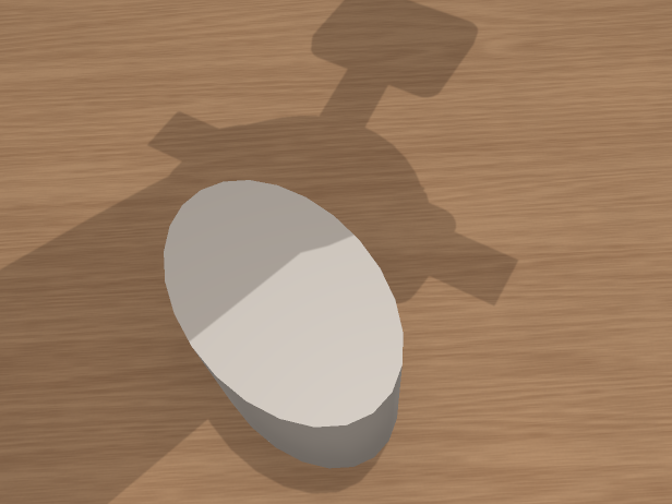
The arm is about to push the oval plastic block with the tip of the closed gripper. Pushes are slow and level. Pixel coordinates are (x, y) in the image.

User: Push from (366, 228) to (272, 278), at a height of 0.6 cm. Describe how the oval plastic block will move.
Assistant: It slides, and turns counterclockwise by about 25° (seen from above).
